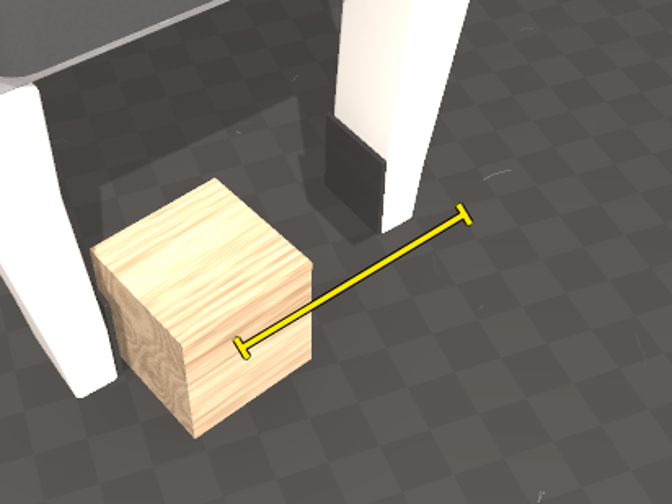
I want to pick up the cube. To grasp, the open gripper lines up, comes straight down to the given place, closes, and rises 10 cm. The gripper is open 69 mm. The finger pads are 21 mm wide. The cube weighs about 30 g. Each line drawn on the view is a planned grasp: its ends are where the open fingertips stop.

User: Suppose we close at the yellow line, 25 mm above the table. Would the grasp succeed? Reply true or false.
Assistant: false
